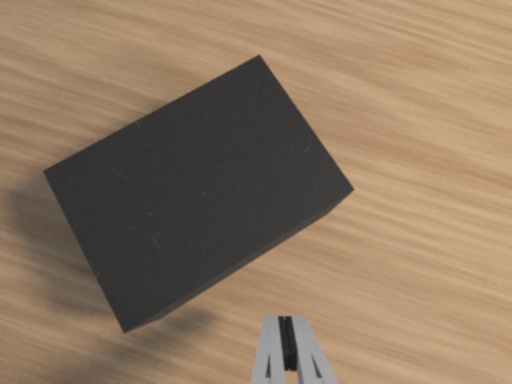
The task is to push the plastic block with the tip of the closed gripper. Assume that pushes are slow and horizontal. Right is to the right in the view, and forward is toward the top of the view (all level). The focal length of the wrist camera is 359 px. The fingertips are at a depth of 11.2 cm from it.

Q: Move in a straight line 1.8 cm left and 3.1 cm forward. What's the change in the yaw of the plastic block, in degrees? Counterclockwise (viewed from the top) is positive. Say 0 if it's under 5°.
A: 0

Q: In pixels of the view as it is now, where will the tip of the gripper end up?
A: [229, 226]

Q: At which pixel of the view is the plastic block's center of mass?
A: [206, 196]
